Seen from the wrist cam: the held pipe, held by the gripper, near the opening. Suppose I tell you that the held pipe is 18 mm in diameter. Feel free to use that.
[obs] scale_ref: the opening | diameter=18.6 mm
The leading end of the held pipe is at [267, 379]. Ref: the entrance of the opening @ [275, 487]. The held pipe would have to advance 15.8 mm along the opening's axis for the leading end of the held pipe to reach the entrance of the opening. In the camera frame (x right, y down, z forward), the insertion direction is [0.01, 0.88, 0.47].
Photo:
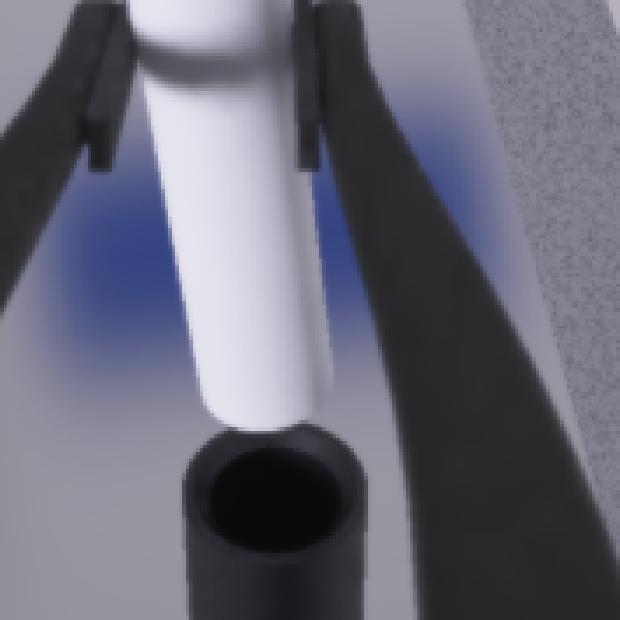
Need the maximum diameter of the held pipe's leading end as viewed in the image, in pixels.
132 px

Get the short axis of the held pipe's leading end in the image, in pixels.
97 px

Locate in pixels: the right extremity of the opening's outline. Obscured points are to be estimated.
[342, 486]

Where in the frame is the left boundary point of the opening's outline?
[207, 488]

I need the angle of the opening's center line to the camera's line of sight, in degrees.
42°

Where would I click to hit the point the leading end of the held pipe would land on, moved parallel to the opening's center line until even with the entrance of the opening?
[268, 463]

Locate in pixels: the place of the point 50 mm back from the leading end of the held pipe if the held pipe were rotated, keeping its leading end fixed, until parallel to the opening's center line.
[263, 61]

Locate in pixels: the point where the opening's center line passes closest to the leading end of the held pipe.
[274, 402]

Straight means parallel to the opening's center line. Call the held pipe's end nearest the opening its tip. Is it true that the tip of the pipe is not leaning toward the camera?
Yes

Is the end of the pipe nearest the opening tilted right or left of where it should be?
right

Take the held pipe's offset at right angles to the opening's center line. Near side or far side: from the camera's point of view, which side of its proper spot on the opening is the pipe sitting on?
Far side

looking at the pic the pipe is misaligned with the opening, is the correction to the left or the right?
to the right

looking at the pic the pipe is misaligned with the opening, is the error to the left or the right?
to the left

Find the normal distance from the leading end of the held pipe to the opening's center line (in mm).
4.3 mm
